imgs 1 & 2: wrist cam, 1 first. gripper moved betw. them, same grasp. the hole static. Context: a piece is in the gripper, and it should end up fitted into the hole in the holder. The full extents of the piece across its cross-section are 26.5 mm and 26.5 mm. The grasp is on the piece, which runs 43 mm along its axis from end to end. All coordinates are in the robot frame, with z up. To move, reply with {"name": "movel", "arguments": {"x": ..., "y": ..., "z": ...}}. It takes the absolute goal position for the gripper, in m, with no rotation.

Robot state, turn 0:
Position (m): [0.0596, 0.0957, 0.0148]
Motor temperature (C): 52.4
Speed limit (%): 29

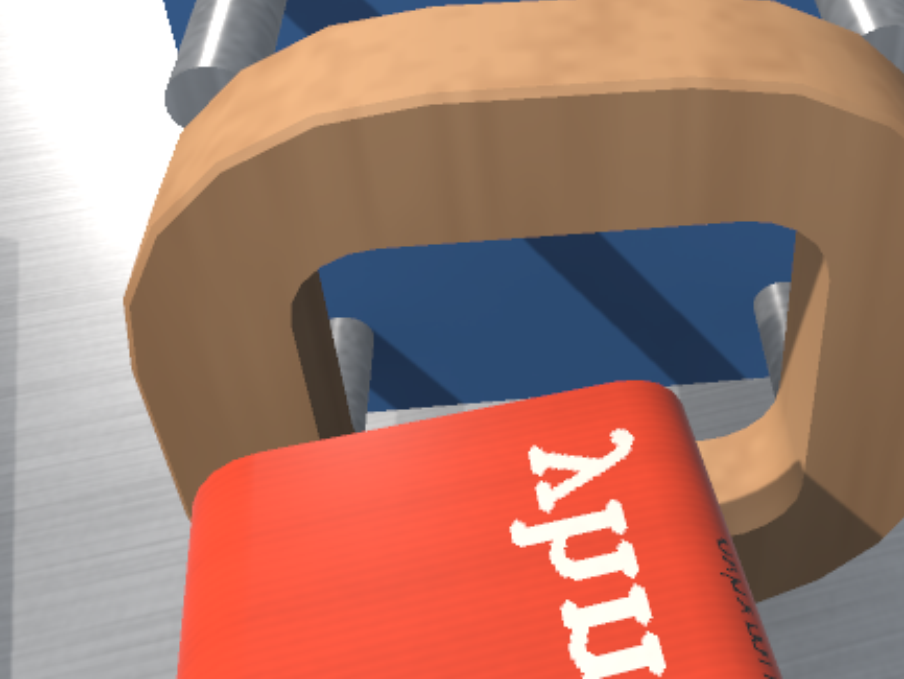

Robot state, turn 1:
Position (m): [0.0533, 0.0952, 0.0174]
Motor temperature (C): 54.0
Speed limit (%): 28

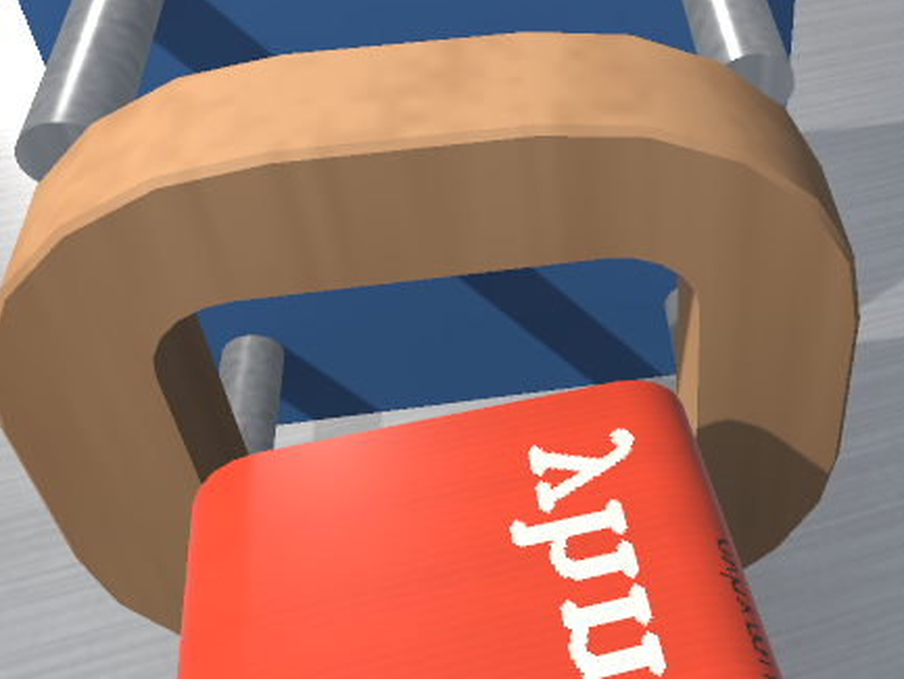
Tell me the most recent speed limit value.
28%
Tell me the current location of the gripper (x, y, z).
[0.0533, 0.0952, 0.0174]
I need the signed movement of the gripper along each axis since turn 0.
[-0.0063, -0.0005, 0.0026]
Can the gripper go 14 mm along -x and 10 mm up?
{"name": "movel", "arguments": {"x": 0.0393, "y": 0.0952, "z": 0.0274}}
